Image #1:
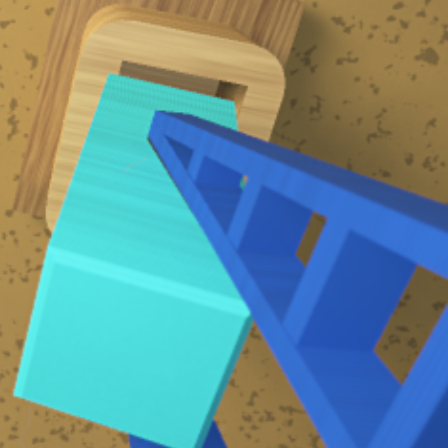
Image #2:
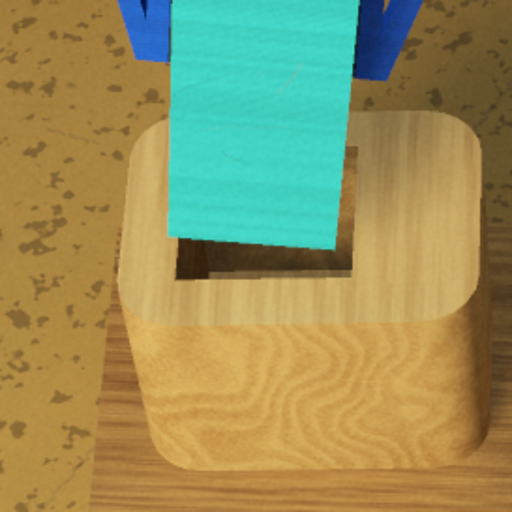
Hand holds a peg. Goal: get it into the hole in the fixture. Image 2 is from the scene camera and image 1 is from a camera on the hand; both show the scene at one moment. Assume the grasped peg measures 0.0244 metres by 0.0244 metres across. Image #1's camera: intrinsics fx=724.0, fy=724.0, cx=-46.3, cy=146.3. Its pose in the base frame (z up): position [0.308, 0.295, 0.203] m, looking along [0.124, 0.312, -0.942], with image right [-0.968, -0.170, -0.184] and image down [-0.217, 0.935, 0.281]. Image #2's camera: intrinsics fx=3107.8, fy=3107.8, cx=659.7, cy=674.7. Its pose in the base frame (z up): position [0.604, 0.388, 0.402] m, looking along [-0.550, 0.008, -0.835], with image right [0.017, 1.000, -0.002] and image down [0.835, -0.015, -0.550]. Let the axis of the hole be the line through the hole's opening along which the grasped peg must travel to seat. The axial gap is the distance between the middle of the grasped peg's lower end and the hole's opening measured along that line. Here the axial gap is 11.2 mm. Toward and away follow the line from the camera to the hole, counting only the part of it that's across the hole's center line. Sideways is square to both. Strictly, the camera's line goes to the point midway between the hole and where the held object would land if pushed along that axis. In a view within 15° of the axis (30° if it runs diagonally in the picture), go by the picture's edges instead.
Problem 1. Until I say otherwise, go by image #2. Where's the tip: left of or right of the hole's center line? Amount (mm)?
left, 1.1 mm
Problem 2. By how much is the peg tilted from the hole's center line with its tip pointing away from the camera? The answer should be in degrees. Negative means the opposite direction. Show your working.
Tip at [255, 181]
30 mm back along its center line: [263, 52]
If it were straight, that would be at [232, 36]
The difference has a component of 17.5 px toward the camera
At about 5.1 px/mm, that's 17.5 / 5.1 = 3.4 mm
Its rear end leans asin(3.4 / 30) = 7° that way, so its tip points away from the camera
Answer: 7
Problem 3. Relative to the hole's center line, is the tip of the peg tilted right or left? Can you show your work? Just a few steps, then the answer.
Tip at [255, 181]
30 mm back along its center line: [263, 52]
If it were straight, that would be at [232, 36]
The difference has a component of 28.1 px right
At about 7.13 px/mm, that's 28.1 / 7.13 = 3.9 mm
Its rear end leans asin(3.9 / 30) = 7° that way, so its tip points left
Answer: left
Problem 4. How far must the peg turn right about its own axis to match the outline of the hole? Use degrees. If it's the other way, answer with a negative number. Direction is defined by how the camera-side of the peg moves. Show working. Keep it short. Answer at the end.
Across its tip, its midline runs from [181, 175] to [329, 187]
Matched to the hole, that would run from [181, 175] to [329, 187]
So it's rolled about 0°
Answer: 0
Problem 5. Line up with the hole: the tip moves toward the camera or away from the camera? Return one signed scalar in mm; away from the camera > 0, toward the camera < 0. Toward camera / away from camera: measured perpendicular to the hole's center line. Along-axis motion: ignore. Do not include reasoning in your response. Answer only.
3.8
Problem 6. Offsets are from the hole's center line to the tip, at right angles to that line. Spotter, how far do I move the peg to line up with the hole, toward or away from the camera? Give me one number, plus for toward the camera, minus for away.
-3.8 mm
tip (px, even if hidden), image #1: [154, 139]
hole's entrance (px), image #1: [168, 131]
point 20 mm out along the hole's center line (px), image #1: [177, 158]
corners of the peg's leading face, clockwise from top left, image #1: [114, 77], [225, 103], [194, 199], [90, 172]
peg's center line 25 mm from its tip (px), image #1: [147, 195]
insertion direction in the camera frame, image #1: [0.18, -0.28, 0.94]
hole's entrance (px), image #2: [267, 212]
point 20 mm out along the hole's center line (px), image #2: [253, 120]
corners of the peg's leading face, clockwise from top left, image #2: [185, 116], [332, 128], [326, 247], [176, 235]
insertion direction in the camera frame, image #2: [0.00, 0.55, 0.84]
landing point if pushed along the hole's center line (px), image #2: [263, 231]
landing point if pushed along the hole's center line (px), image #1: [150, 126]
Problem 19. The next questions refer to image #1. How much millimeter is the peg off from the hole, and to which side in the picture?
3.1 mm to the left
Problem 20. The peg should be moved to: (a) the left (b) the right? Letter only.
b
